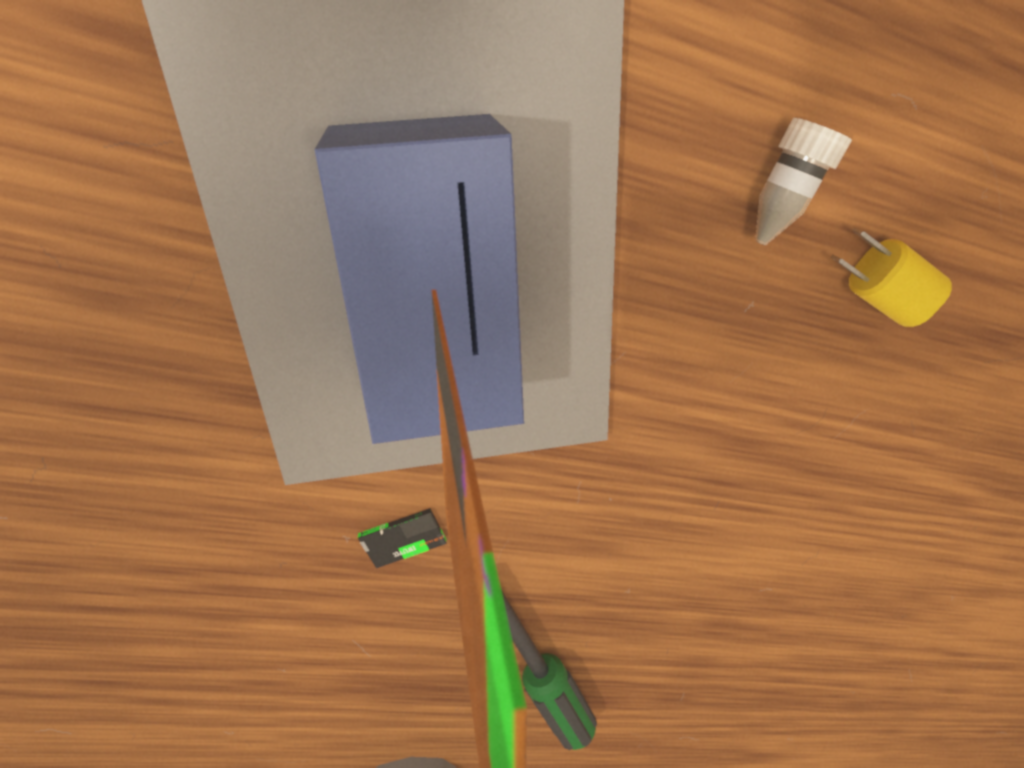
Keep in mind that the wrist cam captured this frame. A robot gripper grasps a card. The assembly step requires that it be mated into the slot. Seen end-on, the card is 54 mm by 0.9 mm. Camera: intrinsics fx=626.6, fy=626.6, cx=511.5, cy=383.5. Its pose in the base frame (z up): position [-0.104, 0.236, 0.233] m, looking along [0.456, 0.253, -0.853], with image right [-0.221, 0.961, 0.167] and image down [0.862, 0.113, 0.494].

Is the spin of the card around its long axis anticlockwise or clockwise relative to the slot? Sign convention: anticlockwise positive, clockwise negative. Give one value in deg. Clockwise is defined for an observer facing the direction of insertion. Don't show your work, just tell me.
-3
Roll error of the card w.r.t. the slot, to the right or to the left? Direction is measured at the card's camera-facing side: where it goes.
right
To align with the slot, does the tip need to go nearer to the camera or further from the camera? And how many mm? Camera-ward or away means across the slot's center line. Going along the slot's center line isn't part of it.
nearer, 1.5 mm
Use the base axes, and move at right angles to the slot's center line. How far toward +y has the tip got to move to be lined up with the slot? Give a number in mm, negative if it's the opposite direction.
+12.3
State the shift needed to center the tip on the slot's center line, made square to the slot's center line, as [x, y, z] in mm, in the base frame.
[-6.5, 12.3, 0.0]
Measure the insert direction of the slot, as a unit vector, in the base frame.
[0.00, 0.00, -1.00]
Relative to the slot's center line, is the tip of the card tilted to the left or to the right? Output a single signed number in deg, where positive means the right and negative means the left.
-1
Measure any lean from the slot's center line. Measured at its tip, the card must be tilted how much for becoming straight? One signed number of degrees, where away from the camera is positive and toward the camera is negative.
-2°
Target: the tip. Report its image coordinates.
(441, 413)
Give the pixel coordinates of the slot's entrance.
(468, 275)
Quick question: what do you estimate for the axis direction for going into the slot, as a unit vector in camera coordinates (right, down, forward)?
[-0.17, -0.49, 0.85]
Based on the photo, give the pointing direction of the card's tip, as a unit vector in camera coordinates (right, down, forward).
[-0.18, -0.47, 0.87]
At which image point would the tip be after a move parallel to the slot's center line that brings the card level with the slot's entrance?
(424, 289)
